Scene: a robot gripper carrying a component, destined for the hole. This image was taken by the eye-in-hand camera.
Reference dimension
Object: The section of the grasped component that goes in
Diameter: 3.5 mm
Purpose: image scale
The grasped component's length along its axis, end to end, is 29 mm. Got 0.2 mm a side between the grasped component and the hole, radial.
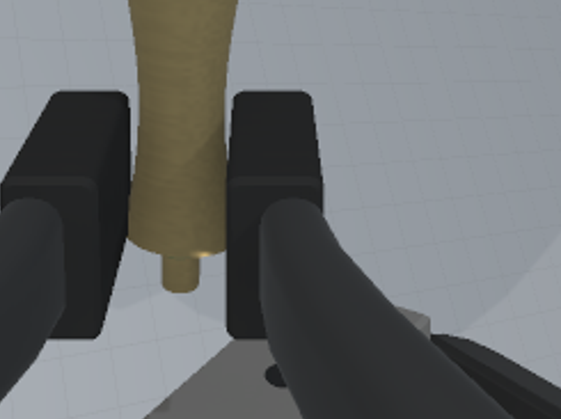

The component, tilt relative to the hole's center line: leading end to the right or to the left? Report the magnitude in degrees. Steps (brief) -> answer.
Leading end at (180, 284)
20 mm back along its center line: (181, 77)
If it were straight, that would be at (177, 77)
The difference has a component of 4.8 px to the right
At about 11.3 px/mm, that's 4.8 / 11.3 = 0.4 mm
Its back end leans asin(0.4 / 20) = 1° that way, so its leading end points to the left
Answer: 1 degree left

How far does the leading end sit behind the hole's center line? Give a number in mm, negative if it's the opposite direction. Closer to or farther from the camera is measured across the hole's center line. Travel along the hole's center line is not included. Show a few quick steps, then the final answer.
Leading end at (180, 284), hole at (286, 375)
Gap along the axis ≈ 7.3 mm
Pushed straight in, it lands at (181, 356)
Its miss has a component of 20.9 px away from the viewer
Scale that way ≈ 6.32 px/mm
Offset = 20.9 / 6.32 = 3.3 mm
Answer: 3.3

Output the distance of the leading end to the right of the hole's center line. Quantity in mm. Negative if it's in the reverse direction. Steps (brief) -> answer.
Leading end at (180, 284), hole at (286, 375)
Gap along the axis ≈ 7.3 mm
Pushed straight in, it lands at (181, 356)
Its miss has a component of 104.7 px to the left
Scale that way ≈ 10.83 px/mm
Offset = 104.7 / 10.83 = 9.7 mm
Answer: -9.7
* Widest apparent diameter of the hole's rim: 44 px
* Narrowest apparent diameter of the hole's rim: 26 px
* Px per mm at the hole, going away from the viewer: 6.5
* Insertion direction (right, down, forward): [0.00, 0.98, 0.20]
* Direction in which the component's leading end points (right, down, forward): [-0.02, 0.98, 0.20]
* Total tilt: 1 degree
